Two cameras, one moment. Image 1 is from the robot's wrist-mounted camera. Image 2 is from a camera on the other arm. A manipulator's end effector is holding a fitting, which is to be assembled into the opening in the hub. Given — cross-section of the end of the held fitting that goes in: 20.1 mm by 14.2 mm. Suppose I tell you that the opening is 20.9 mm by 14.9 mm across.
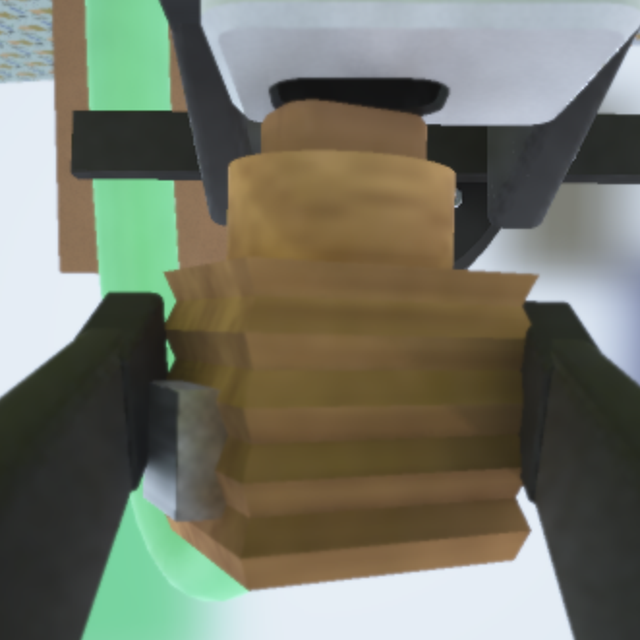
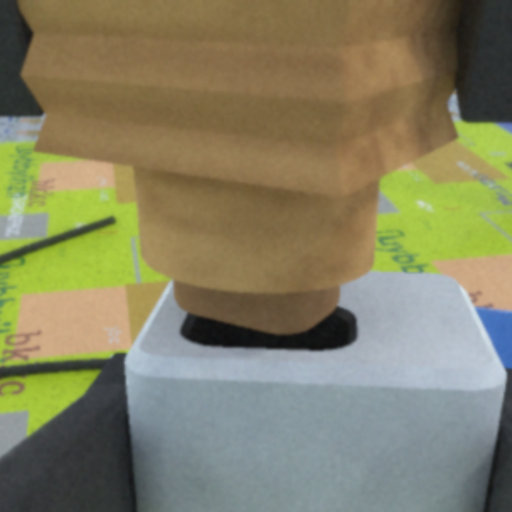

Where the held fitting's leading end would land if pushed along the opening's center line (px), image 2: (256,323)
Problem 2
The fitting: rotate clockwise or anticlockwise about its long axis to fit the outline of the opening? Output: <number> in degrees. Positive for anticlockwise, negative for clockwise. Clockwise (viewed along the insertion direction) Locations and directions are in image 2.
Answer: 27
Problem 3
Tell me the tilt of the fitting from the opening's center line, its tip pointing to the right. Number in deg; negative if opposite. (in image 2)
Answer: 1
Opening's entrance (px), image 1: (358,99)
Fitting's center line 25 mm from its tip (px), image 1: (339,312)
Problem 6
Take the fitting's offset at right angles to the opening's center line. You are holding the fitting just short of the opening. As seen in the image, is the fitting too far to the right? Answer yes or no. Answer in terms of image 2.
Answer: No
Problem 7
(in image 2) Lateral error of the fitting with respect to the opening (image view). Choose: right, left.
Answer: Left
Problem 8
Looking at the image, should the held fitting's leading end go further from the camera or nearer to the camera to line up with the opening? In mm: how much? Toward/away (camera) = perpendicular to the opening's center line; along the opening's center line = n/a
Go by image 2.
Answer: 0.1 mm nearer
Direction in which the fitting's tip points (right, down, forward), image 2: [0.00, 0.87, 0.50]
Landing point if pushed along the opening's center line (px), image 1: (344,99)
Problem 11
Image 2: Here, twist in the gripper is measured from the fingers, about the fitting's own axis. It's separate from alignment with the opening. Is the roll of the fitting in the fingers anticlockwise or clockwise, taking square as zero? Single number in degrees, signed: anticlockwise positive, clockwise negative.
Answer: -27
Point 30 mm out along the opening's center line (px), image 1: (355,331)
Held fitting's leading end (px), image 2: (256,304)
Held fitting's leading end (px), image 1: (344,118)
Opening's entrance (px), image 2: (270,323)
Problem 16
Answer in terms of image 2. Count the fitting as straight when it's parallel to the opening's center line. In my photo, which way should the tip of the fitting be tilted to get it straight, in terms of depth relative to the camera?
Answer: Toward the camera
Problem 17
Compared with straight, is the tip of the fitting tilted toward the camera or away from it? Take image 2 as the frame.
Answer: The tip is tilted 2° away from the camera.
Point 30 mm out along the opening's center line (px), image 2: (273,73)
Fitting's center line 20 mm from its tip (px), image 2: (255,143)
